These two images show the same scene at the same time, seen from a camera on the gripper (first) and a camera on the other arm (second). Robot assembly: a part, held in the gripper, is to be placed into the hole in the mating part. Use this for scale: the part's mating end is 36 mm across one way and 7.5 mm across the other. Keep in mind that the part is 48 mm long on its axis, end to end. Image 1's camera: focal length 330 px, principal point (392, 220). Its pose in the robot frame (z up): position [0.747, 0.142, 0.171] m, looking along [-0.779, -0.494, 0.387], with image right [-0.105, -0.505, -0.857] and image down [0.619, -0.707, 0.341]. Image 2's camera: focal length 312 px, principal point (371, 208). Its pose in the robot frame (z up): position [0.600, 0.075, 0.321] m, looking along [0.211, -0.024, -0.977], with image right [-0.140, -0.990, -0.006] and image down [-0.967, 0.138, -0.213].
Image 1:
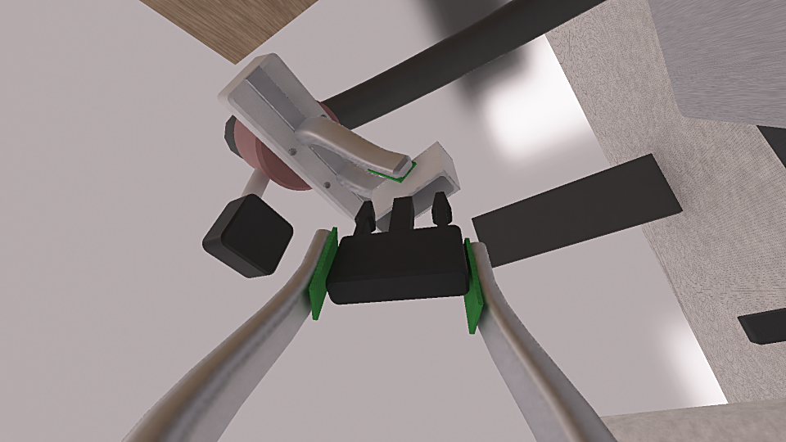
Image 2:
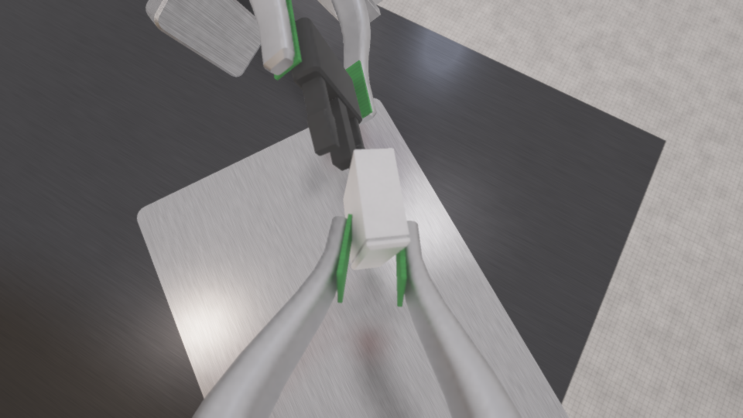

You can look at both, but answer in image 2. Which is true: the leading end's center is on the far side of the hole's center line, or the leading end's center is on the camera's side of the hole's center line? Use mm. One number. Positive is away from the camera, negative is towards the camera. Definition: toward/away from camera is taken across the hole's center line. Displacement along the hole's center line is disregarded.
-0.7
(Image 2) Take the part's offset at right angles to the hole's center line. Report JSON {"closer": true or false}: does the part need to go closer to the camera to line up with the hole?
{"closer": false}
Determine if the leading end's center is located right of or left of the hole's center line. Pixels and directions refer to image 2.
Left
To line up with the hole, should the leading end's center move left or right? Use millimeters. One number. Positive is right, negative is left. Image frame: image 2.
+5.6
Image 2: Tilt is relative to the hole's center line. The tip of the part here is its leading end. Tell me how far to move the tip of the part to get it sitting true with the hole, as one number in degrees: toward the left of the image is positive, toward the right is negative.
5°
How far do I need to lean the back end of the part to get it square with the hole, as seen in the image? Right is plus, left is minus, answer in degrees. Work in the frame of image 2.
5°
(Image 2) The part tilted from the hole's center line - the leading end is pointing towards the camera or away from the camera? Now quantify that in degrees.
1 degree away
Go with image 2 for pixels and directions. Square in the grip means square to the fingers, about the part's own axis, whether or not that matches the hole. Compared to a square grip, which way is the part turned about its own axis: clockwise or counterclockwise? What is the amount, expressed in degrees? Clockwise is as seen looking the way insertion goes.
13 degrees counterclockwise
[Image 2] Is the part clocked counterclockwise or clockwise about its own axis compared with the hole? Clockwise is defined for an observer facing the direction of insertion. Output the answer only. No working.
Clockwise
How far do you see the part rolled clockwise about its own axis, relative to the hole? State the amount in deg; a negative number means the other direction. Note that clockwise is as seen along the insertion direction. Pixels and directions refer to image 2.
+30
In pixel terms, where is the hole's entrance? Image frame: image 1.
(412, 207)
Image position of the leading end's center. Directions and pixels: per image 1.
(404, 204)
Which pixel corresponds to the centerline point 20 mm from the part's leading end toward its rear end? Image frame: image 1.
(401, 232)
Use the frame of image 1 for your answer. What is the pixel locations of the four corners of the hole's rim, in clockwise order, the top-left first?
(372, 223), (442, 174), (455, 189), (386, 235)
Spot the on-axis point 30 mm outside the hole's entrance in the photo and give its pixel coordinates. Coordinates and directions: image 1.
(414, 254)
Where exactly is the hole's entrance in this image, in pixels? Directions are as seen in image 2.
(364, 177)
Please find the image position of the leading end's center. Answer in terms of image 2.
(346, 165)
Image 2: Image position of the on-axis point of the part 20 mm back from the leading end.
(335, 117)
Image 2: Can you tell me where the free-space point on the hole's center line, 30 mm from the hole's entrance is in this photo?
(353, 105)
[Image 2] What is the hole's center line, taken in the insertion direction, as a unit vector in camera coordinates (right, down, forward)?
[0.14, 0.94, -0.30]
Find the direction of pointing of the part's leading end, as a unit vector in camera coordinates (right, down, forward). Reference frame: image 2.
[0.22, 0.93, -0.29]
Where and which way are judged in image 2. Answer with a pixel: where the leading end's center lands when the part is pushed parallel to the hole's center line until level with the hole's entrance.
(348, 178)
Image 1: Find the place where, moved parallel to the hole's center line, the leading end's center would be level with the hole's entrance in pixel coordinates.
(404, 197)
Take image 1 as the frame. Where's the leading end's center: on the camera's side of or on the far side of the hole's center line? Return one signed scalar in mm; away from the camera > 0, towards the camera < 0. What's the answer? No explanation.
-4.6
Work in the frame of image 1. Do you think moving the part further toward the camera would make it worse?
Yes
